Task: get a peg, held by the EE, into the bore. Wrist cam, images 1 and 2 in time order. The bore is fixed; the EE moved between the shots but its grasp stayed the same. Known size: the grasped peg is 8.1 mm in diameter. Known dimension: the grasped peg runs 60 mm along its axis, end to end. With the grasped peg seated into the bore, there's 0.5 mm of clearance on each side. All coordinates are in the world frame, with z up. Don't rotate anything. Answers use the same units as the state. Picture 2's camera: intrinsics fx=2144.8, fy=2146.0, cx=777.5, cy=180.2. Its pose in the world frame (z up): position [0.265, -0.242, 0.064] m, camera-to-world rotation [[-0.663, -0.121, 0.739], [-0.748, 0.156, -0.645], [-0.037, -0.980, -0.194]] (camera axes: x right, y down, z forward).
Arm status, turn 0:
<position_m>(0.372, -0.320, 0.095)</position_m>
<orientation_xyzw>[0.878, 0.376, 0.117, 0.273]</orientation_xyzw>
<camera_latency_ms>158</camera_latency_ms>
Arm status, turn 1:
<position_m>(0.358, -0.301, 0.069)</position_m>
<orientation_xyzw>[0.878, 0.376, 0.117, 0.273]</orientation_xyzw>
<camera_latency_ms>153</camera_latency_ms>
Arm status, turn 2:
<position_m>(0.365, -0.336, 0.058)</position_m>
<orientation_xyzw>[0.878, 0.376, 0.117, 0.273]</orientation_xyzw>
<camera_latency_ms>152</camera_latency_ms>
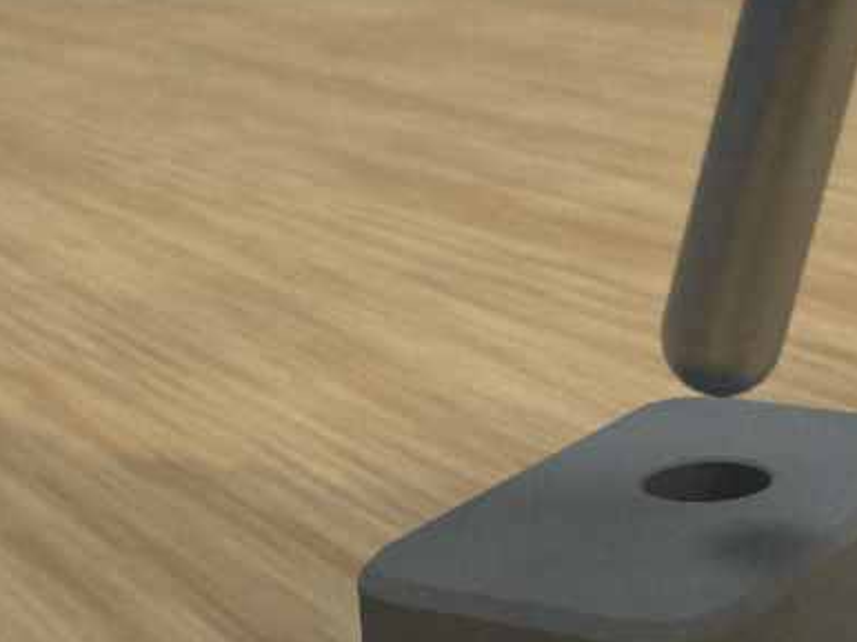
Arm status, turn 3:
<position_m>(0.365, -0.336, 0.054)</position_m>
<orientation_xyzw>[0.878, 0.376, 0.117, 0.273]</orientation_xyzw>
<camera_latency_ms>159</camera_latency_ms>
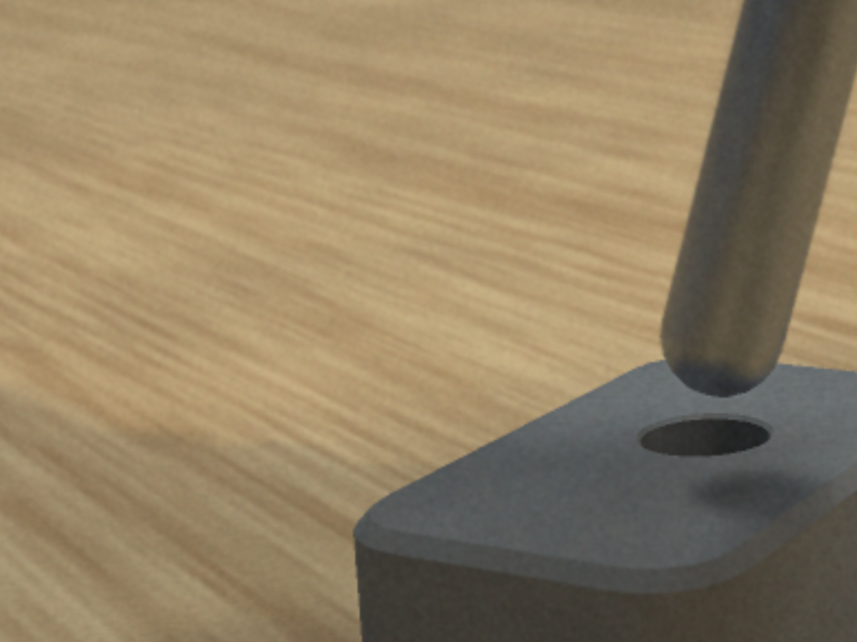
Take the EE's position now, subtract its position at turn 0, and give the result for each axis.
(-0.007, -0.016, -0.041)
